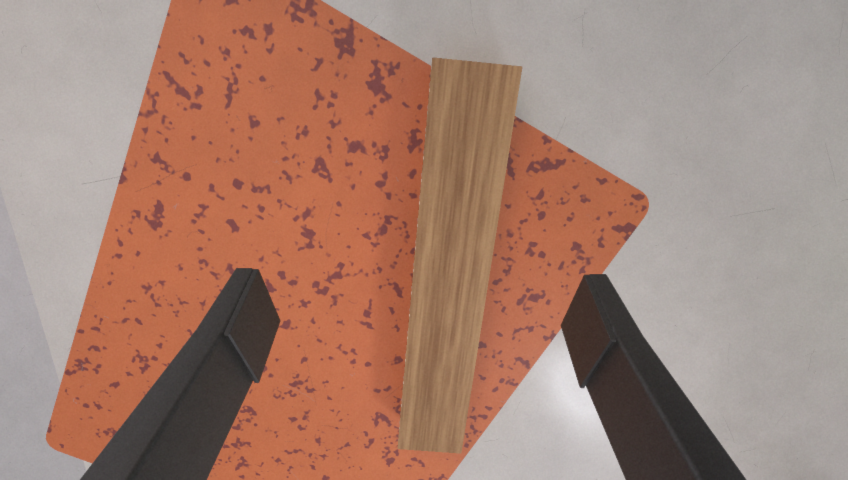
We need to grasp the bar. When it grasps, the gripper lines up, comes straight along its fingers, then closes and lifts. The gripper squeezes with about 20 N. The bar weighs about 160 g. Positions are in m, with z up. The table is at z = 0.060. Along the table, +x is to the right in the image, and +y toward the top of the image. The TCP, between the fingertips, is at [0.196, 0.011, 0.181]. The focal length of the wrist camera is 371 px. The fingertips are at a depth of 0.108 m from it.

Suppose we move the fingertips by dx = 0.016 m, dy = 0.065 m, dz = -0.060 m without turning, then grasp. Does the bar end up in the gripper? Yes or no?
No
